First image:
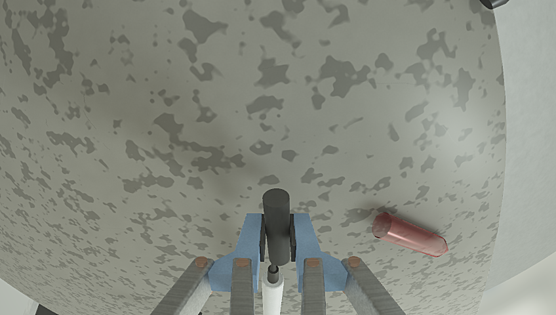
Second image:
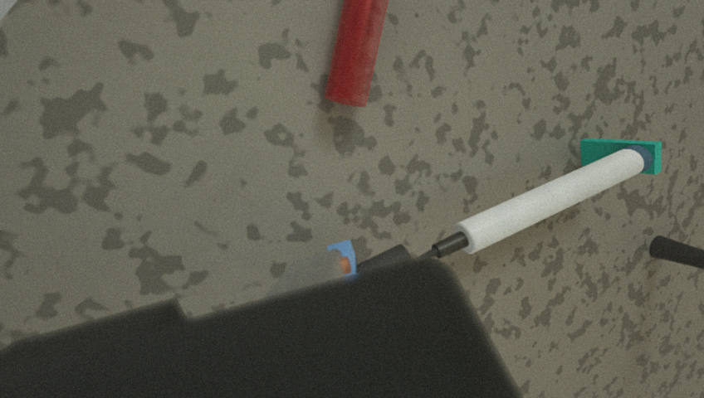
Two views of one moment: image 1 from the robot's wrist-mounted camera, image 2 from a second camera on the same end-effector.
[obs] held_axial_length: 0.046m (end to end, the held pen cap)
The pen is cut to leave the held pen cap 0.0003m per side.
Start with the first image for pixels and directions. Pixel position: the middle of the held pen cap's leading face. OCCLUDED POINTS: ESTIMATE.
(279, 257)
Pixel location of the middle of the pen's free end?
(273, 261)
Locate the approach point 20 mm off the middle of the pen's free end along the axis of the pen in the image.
(274, 242)
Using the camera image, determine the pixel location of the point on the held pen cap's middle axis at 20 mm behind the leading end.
(278, 235)
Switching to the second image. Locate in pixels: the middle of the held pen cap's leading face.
(406, 256)
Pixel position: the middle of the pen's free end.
(417, 260)
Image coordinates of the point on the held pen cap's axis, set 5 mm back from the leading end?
(395, 262)
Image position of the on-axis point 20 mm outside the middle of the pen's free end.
(373, 280)
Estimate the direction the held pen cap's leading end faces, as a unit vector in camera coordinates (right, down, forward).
[0.90, -0.39, 0.19]
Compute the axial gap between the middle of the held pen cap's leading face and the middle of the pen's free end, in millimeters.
3.9 mm
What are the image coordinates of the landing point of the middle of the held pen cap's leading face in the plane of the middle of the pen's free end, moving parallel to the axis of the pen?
(415, 252)
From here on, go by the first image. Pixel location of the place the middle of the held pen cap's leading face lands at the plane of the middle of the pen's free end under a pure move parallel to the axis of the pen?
(279, 260)
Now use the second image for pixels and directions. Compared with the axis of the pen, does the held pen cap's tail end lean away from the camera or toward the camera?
Away
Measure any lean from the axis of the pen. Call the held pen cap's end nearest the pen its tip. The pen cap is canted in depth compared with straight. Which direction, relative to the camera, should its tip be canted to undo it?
Away from the camera
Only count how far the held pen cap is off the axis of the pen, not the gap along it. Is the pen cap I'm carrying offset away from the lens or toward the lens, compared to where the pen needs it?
It's offset toward the lens.
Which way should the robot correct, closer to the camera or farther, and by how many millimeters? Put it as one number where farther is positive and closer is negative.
+1.1 mm
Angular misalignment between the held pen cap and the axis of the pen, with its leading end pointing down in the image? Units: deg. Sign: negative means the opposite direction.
-1
